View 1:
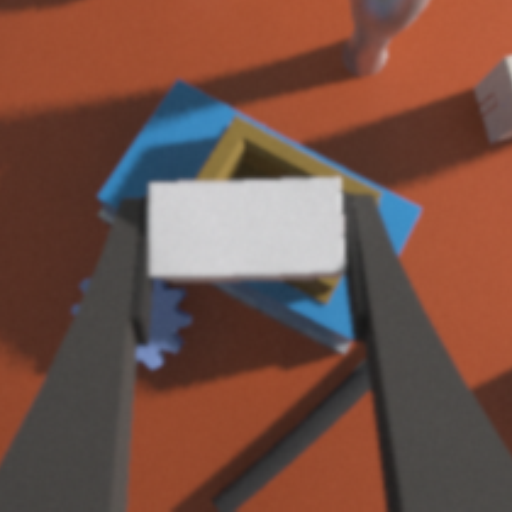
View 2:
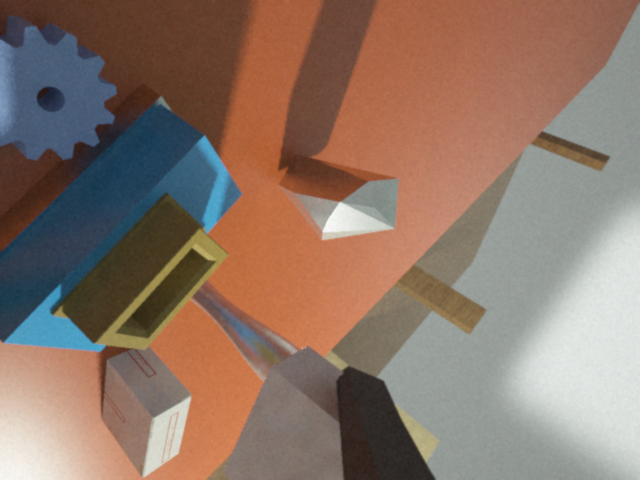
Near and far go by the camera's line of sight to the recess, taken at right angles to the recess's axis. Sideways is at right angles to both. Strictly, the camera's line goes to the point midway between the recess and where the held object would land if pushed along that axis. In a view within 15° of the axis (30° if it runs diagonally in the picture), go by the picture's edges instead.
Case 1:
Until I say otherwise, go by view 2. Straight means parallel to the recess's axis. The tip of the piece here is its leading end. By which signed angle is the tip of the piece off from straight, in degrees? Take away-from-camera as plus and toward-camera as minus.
+9°

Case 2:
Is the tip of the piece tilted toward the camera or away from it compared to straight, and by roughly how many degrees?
Away from the camera, 9°

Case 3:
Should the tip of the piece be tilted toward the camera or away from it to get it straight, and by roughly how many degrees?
Toward the camera, 9°

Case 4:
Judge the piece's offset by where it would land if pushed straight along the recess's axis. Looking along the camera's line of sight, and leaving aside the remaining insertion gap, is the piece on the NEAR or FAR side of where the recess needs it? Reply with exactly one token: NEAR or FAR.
NEAR

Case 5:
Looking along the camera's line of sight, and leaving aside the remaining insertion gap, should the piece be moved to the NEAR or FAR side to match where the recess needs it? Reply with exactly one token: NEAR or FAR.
FAR
